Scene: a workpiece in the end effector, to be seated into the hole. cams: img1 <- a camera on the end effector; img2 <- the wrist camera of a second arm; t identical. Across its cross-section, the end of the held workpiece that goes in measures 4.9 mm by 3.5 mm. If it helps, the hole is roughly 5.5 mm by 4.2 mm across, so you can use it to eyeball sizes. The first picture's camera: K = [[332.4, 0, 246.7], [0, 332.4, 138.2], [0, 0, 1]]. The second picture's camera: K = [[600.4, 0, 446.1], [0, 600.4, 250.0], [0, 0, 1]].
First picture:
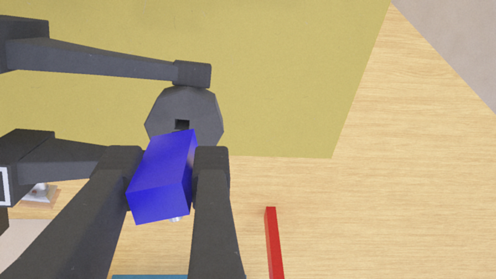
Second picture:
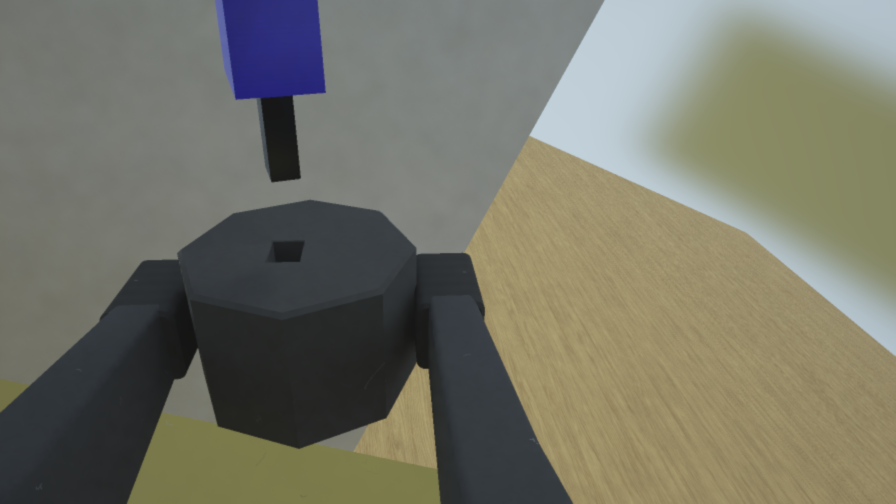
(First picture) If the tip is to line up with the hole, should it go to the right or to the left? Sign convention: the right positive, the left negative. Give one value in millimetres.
-0.3
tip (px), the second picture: (282, 173)
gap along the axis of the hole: 10.7 mm
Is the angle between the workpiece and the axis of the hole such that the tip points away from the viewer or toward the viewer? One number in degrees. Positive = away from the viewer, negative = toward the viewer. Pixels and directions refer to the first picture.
0
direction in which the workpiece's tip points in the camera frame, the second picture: [-0.03, 0.87, 0.49]
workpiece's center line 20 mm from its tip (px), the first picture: (173, 155)
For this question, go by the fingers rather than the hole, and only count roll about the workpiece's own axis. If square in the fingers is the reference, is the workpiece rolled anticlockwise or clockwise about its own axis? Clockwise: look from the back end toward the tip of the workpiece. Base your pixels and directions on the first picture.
anticlockwise
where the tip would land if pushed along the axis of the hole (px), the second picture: (291, 250)
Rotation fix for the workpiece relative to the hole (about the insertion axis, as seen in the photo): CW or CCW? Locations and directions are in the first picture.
CW
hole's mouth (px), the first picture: (181, 124)
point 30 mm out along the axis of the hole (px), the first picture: (173, 152)
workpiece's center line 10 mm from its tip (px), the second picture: (273, 91)
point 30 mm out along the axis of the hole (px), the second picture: (256, 3)
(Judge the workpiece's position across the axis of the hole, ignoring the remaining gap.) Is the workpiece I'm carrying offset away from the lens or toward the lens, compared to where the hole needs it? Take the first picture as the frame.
It's offset away from the lens.
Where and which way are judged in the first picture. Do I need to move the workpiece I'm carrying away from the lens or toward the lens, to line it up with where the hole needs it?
I need to move it toward the lens.
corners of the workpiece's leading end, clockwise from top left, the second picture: (265, 168), (294, 165), (301, 179), (271, 183)
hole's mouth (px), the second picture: (285, 250)
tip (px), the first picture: (179, 135)
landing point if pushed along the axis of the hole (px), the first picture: (182, 126)
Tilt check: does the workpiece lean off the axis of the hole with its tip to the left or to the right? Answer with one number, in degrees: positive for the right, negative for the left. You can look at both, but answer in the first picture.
0
